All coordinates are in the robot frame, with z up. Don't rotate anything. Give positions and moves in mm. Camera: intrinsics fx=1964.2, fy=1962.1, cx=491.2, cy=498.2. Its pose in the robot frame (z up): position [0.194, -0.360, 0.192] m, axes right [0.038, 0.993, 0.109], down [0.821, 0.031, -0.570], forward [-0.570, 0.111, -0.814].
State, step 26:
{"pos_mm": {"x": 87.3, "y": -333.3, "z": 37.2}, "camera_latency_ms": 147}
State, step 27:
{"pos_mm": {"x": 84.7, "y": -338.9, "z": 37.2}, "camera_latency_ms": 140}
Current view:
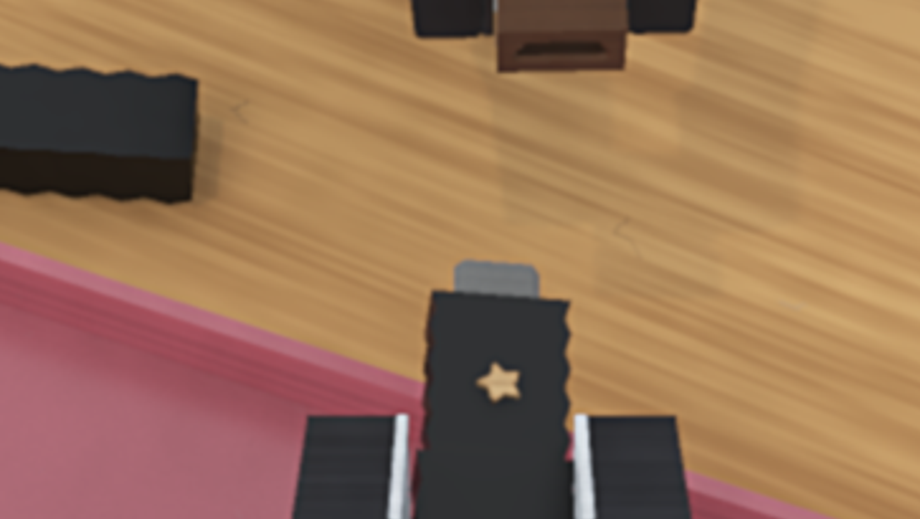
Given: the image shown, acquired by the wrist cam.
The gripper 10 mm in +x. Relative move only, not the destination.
{"x": 10.0, "y": 0.0, "z": 0.0}
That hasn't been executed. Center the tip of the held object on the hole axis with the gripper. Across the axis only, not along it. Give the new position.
{"x": 85.2, "y": -332.0, "z": 43.6}
